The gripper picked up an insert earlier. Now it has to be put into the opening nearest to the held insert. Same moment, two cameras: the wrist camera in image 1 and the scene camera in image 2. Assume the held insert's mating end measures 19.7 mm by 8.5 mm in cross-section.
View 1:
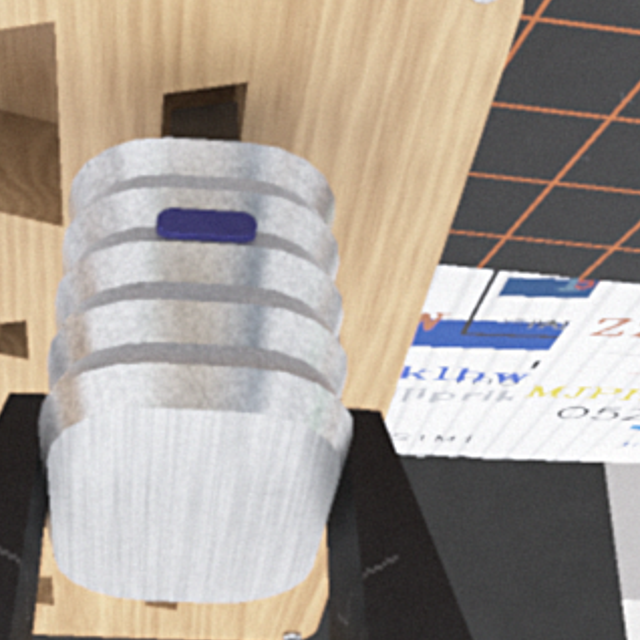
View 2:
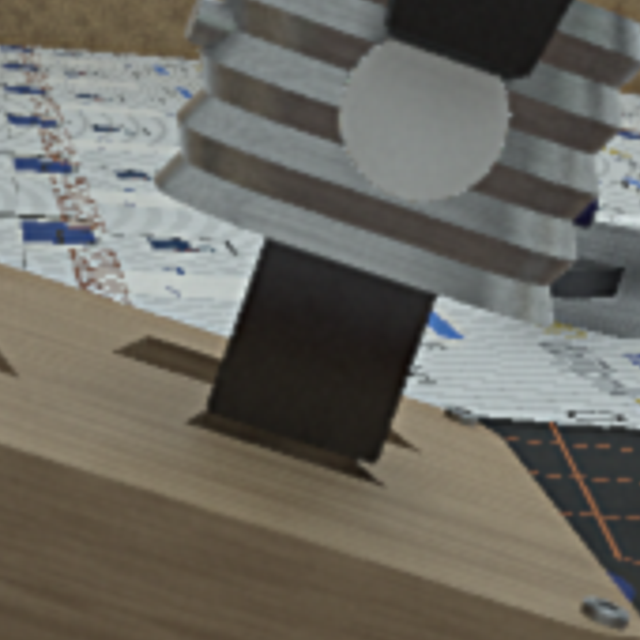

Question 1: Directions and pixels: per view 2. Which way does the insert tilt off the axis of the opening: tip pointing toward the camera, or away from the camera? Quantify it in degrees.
0.0 deg
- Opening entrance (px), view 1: (200, 141)
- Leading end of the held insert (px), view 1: (200, 149)
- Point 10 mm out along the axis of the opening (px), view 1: (199, 195)
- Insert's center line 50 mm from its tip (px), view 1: (190, 483)
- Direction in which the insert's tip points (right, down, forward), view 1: [0.01, -0.73, 0.68]
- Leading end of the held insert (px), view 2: (287, 429)
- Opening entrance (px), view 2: (282, 443)
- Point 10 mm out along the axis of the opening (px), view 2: (313, 356)
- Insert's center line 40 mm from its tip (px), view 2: (410, 82)
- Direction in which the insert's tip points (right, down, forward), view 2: [-0.33, 0.94, 0.01]
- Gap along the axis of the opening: 1.6 mm
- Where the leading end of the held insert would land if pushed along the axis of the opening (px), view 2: (282, 443)
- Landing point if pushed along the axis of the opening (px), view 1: (200, 141)
